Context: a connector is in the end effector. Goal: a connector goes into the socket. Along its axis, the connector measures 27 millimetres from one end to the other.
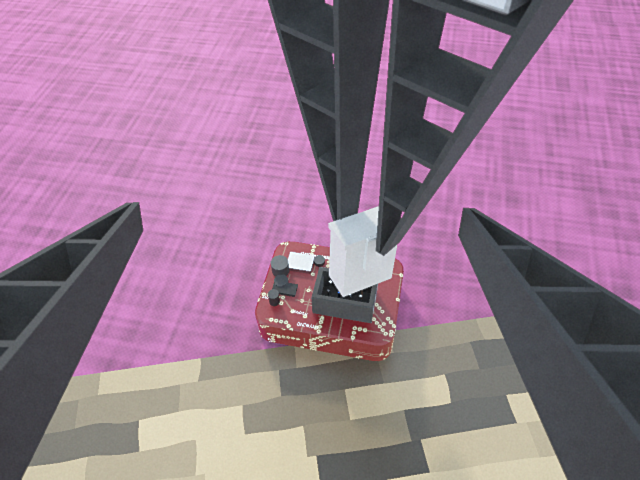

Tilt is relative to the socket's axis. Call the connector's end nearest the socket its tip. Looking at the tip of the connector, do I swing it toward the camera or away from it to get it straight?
Away
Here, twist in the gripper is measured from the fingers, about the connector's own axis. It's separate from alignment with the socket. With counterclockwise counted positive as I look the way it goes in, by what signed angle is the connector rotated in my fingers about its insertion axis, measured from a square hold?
-21°
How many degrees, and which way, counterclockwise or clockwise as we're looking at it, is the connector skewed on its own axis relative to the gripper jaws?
21 degrees clockwise
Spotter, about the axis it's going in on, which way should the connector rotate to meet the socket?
Clockwise
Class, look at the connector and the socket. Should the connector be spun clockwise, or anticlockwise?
clockwise
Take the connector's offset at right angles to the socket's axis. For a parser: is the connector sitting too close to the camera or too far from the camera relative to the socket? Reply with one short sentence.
It is too close to the camera.
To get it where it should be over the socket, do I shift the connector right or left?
left
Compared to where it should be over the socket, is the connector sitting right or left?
right
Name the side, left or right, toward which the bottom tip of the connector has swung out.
left
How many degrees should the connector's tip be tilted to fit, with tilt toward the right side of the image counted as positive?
2°
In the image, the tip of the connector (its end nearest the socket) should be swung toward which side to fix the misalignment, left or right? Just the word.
right
